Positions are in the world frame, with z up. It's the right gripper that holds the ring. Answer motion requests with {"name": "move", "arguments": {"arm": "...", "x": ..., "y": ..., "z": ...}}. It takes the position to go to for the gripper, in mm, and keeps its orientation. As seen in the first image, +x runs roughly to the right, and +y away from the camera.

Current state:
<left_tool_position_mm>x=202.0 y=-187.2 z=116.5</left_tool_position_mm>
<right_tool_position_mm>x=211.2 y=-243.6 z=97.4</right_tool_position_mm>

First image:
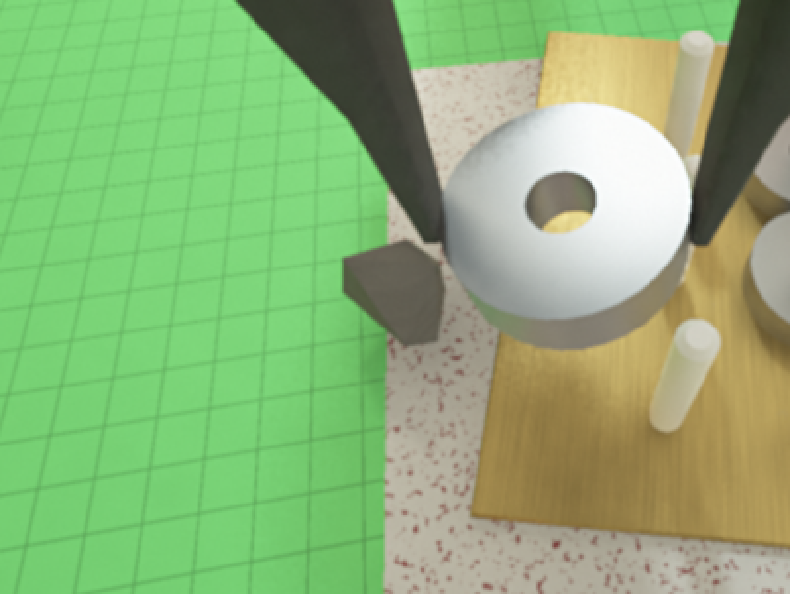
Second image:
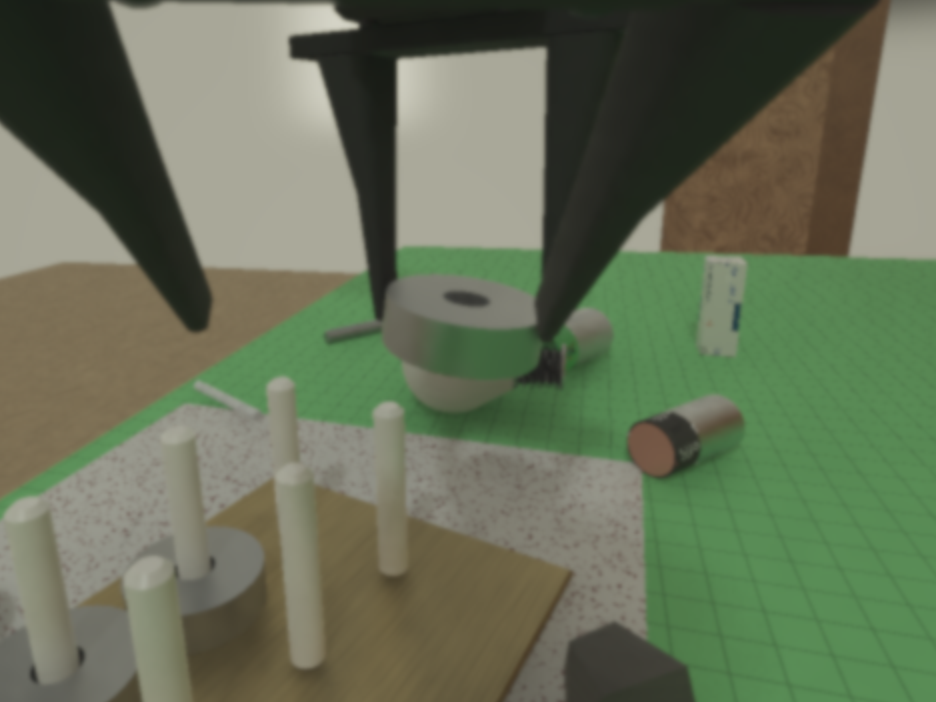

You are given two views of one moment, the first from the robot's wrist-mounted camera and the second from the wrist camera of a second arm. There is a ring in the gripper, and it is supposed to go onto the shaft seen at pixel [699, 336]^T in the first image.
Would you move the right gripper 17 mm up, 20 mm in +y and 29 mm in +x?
{"name": "move", "arguments": {"arm": "right", "x": 240.2, "y": -223.6, "z": 114.4}}

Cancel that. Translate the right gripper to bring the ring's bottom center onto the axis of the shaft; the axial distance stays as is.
{"name": "move", "arguments": {"arm": "right", "x": 239.3, "y": -249.5, "z": 97.4}}
